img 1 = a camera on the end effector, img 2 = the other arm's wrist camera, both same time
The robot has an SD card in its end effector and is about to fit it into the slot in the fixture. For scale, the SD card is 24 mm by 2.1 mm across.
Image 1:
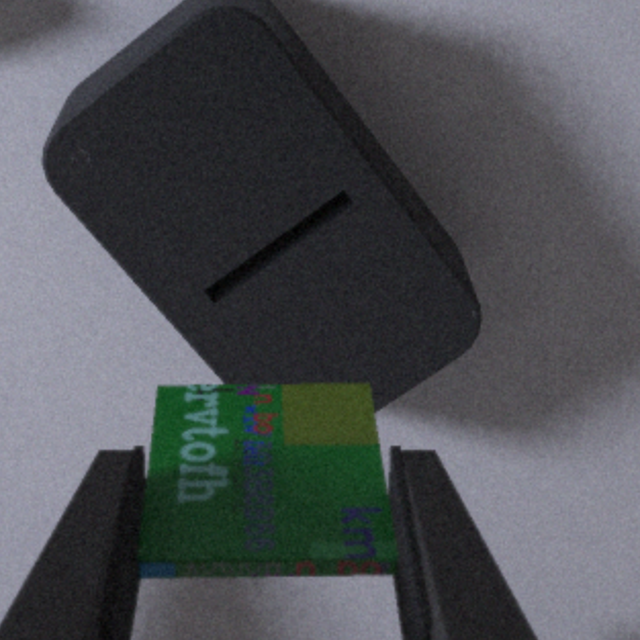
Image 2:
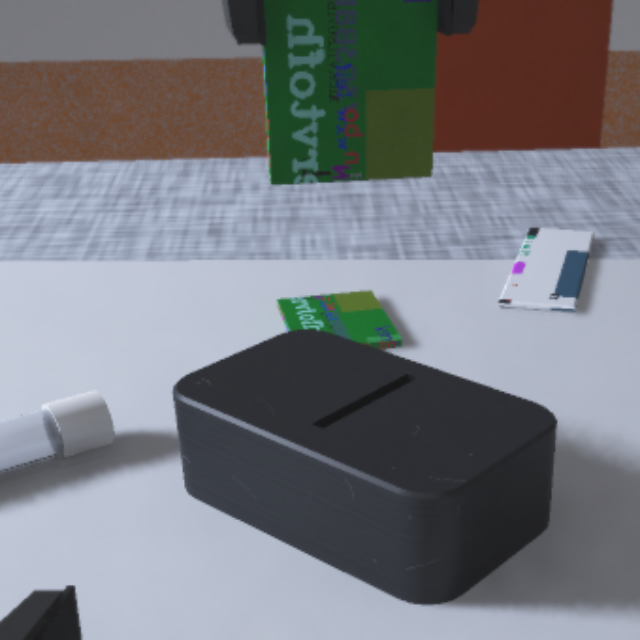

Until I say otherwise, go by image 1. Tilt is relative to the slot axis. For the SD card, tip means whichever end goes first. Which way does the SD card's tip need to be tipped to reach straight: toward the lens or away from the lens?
Away from the lens, by 3.1°.
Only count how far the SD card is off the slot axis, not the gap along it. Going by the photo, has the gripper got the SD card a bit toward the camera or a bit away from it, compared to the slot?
A bit away from the camera, 2.5 mm.
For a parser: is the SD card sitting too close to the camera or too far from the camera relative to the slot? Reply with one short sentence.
It is too far from the camera.
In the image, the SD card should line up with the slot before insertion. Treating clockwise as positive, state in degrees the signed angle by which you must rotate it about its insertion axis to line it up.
-37.5°
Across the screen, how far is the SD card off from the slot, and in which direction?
2.0 mm to the left
